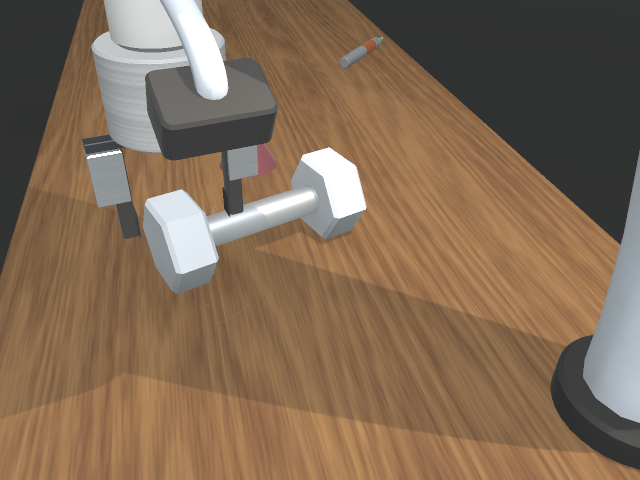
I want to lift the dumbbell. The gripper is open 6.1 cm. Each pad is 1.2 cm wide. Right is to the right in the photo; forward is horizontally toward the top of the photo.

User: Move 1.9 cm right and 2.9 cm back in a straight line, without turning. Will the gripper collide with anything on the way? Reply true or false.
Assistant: false
